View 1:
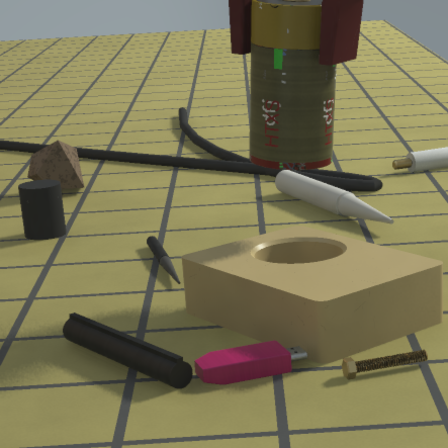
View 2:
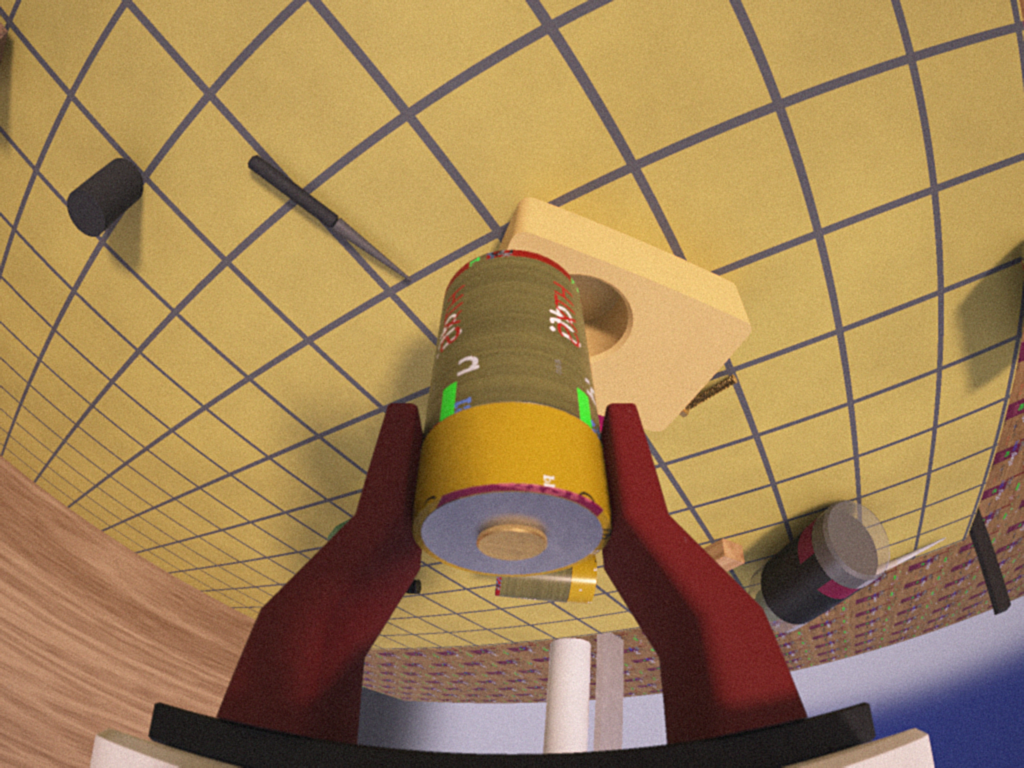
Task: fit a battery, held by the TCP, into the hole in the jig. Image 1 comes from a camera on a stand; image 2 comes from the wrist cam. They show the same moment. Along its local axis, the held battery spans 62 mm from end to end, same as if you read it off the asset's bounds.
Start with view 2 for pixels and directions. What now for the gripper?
Swing the battery's rear end 5° to the left, pivoting on its tip. Shift the battery 17 mm to the right and 27 mm further from the camera. Then guide it straight in.
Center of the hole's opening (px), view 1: [298, 249]
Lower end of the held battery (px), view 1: [290, 160]
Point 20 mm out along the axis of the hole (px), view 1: [296, 198]
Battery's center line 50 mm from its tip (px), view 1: [294, 30]
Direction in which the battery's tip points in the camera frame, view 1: [-0.03, 0.92, 0.40]
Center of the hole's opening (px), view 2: [574, 322]
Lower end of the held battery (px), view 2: [511, 307]
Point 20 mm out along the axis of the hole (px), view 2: [574, 367]
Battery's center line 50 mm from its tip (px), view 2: [511, 483]
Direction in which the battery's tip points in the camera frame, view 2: [0.00, -0.72, 0.69]
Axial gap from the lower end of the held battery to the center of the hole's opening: 28 mm
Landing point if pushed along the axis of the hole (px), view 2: [520, 246]
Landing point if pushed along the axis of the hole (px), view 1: [293, 228]

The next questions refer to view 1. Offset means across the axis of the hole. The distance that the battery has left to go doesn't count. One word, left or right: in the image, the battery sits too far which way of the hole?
left

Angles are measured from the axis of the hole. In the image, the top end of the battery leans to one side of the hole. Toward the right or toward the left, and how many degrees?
Toward the right, 4°

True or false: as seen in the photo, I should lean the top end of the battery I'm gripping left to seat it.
True
